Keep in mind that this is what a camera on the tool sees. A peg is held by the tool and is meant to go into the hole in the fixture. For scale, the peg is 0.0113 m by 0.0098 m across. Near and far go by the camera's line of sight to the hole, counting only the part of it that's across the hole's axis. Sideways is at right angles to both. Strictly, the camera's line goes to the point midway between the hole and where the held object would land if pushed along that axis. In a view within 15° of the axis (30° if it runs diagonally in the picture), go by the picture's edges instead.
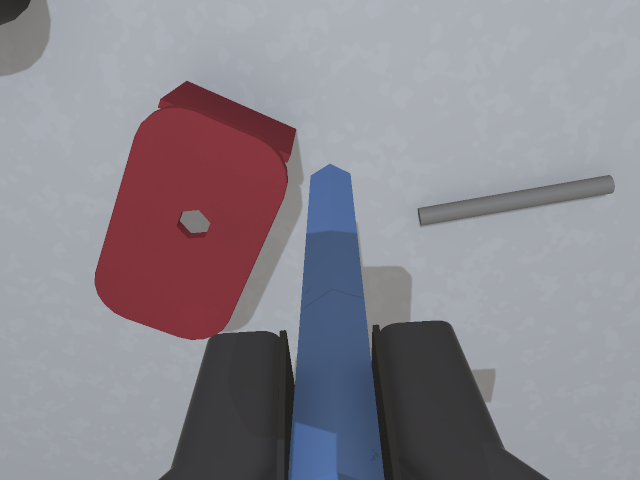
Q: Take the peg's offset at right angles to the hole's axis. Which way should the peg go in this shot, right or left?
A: It should go left.
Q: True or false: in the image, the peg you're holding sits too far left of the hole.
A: False
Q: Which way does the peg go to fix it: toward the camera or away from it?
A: Away from the camera, 46.2 mm.
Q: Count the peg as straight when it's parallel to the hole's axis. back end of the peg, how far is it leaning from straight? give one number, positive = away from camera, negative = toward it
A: +1.7°
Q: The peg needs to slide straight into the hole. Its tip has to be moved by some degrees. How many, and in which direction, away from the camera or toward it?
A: 1.7 degrees, away from the camera.
